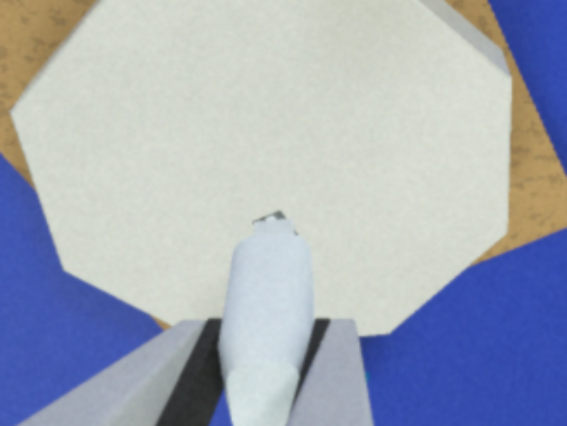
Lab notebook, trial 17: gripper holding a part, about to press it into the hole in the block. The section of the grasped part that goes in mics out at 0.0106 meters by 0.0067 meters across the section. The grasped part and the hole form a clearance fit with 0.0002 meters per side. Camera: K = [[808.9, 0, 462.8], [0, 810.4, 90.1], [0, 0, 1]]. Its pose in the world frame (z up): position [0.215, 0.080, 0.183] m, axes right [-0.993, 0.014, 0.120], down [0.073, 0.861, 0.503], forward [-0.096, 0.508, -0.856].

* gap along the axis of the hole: 29 mm
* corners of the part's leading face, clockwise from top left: [254, 220], [293, 217], [298, 267], [259, 270]
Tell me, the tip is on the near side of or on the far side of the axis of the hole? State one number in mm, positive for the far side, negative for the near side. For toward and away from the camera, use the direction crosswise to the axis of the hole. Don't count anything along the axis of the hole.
-22
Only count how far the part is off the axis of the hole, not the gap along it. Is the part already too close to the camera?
Yes
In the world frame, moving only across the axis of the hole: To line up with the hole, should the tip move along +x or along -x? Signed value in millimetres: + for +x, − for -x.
5
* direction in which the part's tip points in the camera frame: [-0.16, -0.42, 0.89]
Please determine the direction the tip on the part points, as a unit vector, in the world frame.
[0.05, 0.09, -0.99]
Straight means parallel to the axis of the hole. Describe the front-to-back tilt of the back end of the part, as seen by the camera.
Leaning toward the camera
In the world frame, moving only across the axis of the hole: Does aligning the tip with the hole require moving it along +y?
yes
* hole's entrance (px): [278, 233]
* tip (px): [276, 244]
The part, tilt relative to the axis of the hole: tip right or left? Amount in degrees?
1 deg left
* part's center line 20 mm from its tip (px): [271, 320]
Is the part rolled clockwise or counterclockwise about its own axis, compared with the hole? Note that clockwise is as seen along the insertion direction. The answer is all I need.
clockwise
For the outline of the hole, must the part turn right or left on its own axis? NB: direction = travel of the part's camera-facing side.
left
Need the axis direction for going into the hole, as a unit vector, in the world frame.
[0.00, 0.00, -1.00]
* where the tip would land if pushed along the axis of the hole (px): [287, 151]
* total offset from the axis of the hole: 22 mm
